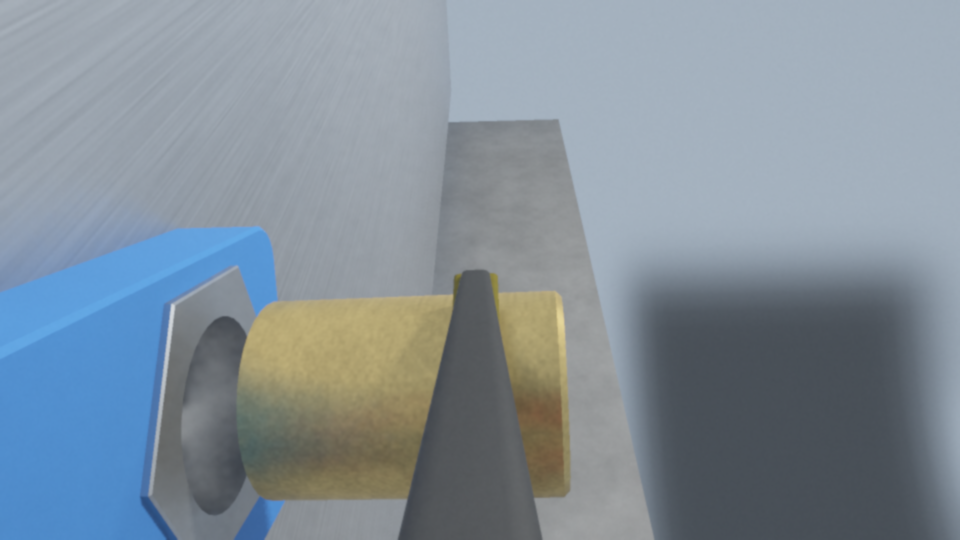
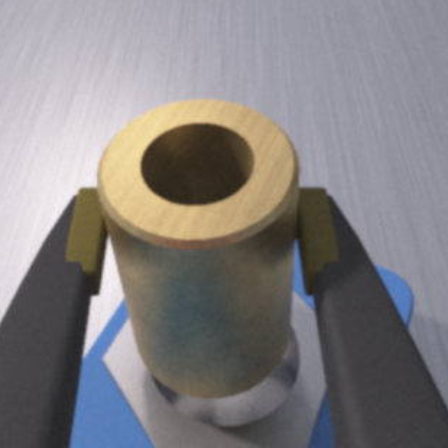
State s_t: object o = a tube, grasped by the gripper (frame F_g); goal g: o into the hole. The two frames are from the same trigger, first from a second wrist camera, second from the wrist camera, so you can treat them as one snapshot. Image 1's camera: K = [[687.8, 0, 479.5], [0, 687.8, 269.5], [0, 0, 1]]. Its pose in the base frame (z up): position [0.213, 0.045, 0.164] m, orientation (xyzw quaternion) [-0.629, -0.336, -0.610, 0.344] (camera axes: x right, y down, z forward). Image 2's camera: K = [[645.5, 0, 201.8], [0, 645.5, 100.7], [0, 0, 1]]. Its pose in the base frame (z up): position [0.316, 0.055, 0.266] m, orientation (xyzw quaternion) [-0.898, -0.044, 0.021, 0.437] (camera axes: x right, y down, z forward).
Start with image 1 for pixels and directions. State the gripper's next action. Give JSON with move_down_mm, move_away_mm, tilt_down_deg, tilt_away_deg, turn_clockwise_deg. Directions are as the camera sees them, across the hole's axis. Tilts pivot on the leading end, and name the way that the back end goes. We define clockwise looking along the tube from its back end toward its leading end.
{"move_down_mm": 2.7, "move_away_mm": 1.9, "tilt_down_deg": 0, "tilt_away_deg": 4, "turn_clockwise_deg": 0}
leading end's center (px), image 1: [279, 398]
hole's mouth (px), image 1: [225, 412]
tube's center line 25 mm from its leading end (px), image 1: [399, 395]
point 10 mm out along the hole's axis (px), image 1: [273, 411]
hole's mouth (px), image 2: [223, 349]
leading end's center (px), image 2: [212, 320]
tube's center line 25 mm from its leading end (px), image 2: [206, 262]
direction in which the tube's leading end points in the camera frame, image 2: [0.06, 0.76, 0.65]
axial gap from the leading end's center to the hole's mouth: 12 mm
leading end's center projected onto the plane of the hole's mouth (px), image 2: [211, 346]
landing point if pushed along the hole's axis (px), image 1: [222, 399]
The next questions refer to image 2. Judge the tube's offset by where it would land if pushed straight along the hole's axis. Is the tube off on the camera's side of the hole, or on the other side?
the other side
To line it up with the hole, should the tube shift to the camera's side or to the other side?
the camera's side
